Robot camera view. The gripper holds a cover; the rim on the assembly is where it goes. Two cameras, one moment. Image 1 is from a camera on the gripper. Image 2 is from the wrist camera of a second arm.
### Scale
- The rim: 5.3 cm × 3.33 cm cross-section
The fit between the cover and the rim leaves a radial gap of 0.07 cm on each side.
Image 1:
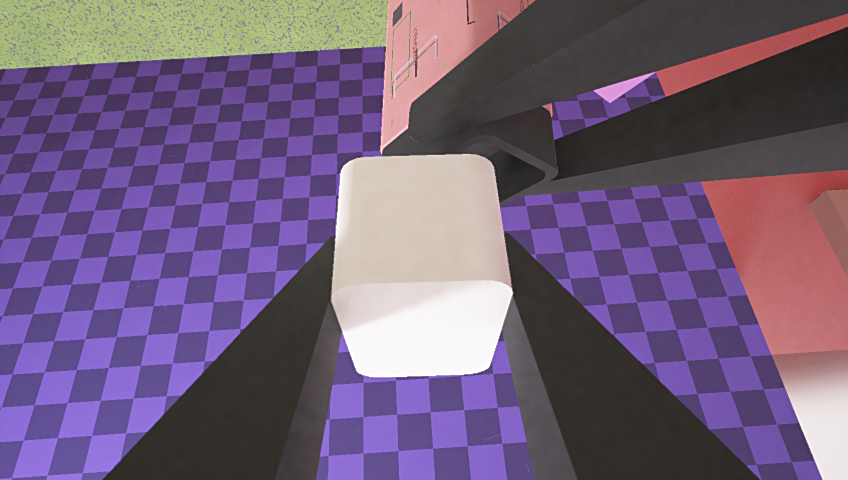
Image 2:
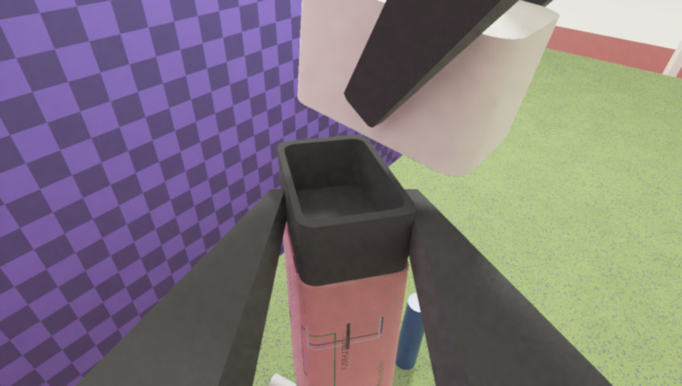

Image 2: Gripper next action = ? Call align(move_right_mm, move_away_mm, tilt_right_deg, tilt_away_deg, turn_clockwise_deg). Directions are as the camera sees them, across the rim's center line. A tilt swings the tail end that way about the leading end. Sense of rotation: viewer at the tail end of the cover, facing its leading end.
align(-18.0, -4.4, -6, 7, 38)
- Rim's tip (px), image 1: (463, 190)
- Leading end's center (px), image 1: (418, 225)
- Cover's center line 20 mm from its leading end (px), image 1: (421, 289)
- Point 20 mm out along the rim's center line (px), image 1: (464, 248)
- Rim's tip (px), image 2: (338, 172)
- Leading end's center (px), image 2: (400, 113)
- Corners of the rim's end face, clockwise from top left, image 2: (275, 141), (364, 133), (421, 212), (298, 229)
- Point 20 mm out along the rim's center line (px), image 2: (338, 111)
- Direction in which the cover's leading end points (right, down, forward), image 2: [-0.11, 0.76, 0.64]
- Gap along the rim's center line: 18.5 mm
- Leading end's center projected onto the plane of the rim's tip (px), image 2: (395, 168)
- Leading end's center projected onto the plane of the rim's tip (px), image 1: (419, 168)
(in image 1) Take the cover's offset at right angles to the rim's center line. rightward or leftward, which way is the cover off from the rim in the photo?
leftward
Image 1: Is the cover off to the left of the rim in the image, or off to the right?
It's off to the left.
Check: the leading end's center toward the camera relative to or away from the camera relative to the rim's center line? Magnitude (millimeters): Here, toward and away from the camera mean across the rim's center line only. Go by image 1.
Toward, 13.1 mm
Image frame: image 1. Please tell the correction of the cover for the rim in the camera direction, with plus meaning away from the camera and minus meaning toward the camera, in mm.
+13.1 mm
